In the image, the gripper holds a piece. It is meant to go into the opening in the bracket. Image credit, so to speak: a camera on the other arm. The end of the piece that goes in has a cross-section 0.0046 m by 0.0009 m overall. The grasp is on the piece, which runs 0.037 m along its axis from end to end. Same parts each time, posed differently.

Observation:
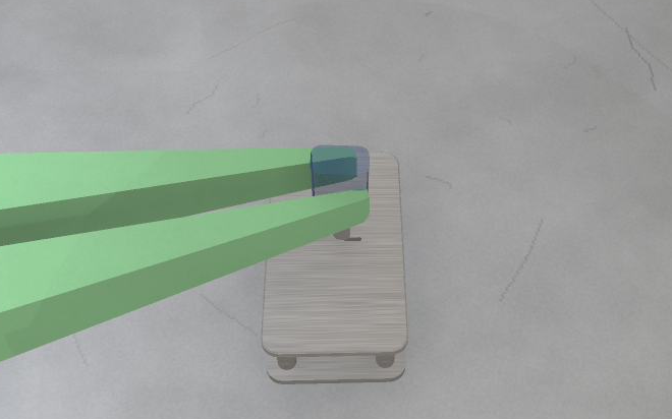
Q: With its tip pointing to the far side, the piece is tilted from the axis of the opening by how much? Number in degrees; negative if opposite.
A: 4.1
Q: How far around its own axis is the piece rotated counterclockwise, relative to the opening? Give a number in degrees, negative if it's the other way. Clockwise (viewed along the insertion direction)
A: -3.0
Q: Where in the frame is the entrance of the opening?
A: [352, 239]
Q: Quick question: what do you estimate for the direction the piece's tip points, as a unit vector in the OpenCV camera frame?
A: [-0.04, 0.55, 0.84]

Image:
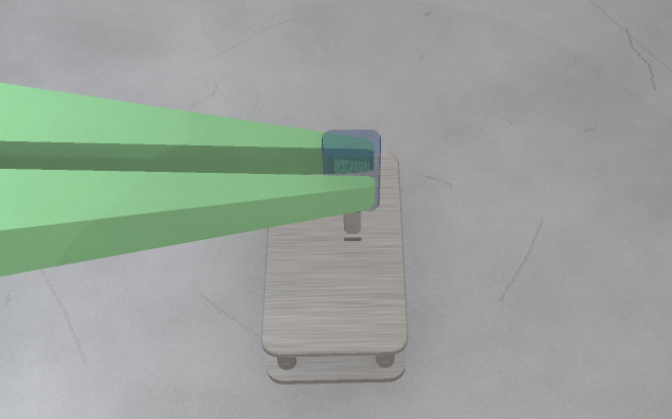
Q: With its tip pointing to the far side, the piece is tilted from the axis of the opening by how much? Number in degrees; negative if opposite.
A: 0.0
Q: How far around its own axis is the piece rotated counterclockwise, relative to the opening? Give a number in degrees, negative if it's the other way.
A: 0.0
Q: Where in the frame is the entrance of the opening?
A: [352, 239]
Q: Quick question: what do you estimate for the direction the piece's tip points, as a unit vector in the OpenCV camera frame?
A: [-0.03, 0.60, 0.80]

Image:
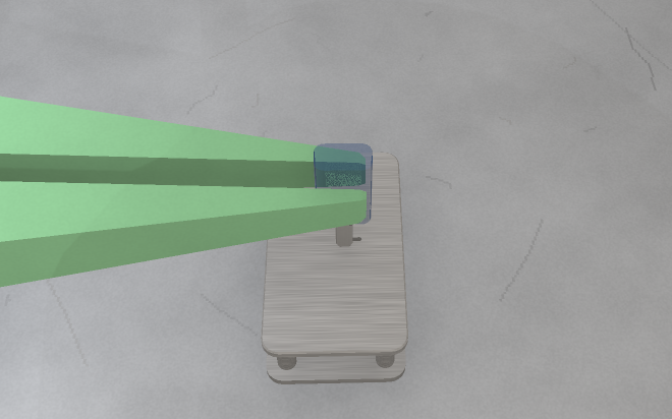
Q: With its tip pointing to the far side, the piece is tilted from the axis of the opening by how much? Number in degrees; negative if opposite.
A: -0.8
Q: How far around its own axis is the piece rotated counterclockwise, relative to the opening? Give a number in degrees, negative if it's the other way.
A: 0.0
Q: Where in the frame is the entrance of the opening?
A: [352, 239]
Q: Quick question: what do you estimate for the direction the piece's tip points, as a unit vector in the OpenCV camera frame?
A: [-0.04, 0.61, 0.79]

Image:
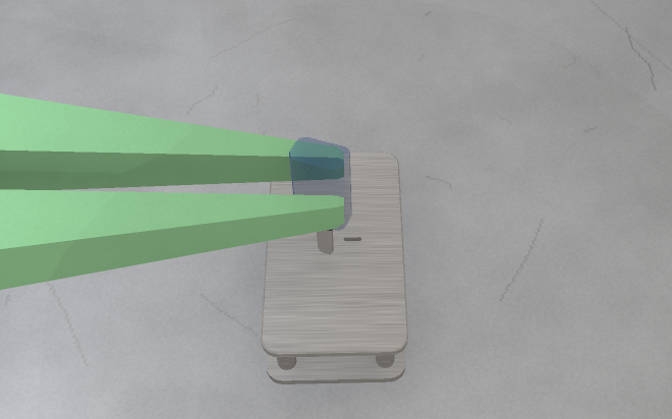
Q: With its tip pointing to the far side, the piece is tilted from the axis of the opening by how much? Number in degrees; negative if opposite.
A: -6.1
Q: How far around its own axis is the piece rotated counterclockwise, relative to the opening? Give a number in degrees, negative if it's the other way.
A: -21.4
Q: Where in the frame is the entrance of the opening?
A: [352, 239]
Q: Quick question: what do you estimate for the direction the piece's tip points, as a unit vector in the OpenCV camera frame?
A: [-0.01, 0.68, 0.73]

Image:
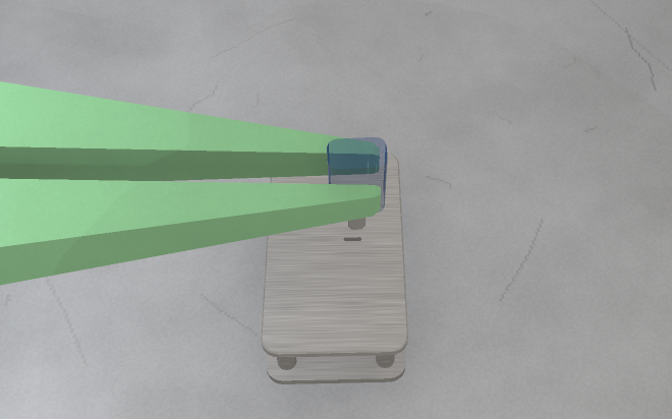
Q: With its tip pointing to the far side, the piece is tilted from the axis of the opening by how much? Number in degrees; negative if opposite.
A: 6.7
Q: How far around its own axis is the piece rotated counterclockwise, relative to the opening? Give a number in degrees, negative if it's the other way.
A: 2.9
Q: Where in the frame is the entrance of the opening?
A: [352, 239]
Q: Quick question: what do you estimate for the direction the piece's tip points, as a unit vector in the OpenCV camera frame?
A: [-0.04, 0.51, 0.86]

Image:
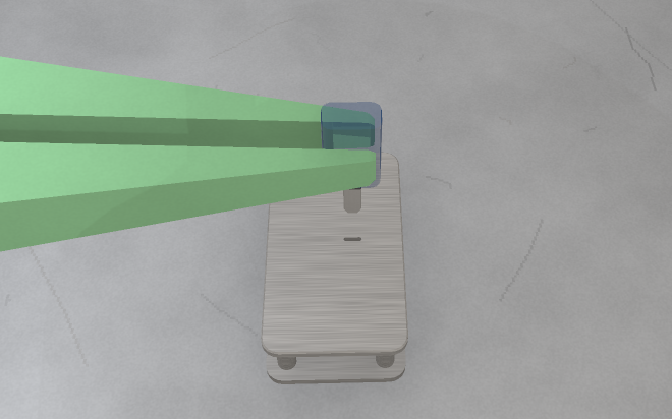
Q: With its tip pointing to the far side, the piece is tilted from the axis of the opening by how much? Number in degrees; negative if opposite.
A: 0.0
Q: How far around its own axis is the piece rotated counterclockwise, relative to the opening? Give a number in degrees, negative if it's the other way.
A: 0.0
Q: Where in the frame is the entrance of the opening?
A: [352, 239]
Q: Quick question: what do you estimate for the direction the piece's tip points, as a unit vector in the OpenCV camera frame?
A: [-0.03, 0.60, 0.80]
